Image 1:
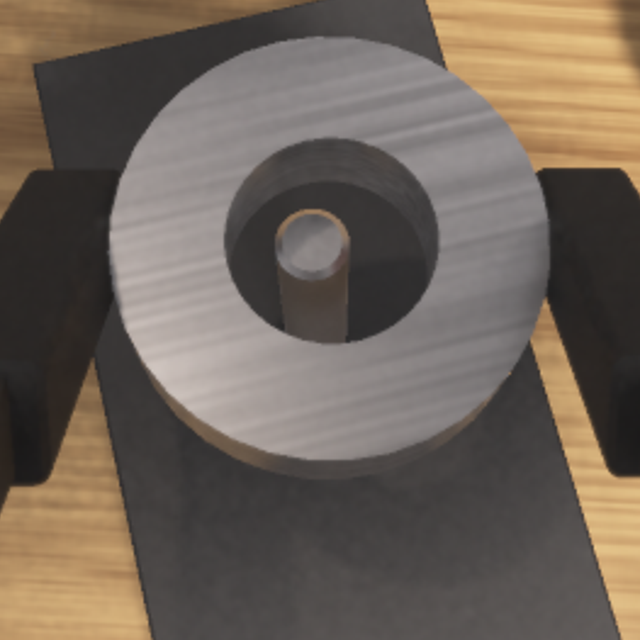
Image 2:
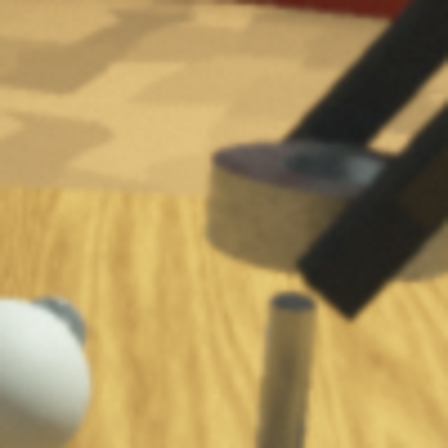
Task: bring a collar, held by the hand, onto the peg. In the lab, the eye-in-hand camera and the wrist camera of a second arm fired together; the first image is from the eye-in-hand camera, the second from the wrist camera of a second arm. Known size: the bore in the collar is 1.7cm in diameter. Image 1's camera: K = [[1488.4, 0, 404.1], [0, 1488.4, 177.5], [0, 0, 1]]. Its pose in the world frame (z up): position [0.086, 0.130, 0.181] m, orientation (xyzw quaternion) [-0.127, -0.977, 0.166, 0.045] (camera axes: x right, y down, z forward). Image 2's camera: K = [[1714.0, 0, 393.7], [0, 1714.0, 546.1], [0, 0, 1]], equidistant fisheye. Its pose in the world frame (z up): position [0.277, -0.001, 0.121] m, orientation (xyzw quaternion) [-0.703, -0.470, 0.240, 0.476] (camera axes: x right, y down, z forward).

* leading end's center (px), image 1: (328, 274)
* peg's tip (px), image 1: (312, 242)
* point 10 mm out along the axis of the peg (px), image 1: (310, 207)
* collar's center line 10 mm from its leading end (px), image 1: (331, 241)
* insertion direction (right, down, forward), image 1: [-0.05, 0.34, 0.94]
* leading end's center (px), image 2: (333, 247)
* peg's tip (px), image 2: (293, 297)
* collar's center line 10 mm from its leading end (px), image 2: (341, 174)
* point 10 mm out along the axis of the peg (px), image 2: (300, 226)
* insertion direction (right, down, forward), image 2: [-0.11, 0.90, 0.43]
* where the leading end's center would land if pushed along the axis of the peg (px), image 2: (328, 295)
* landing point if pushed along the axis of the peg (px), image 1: (328, 295)

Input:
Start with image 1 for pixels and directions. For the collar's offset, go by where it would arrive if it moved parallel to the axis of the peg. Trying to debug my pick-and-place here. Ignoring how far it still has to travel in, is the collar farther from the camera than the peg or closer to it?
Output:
Closer

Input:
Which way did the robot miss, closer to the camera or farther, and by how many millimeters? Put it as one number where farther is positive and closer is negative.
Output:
-5.1 mm

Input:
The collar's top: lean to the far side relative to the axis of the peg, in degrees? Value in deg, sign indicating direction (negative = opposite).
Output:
-0.6

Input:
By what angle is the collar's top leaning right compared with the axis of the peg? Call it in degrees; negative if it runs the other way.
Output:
1.6
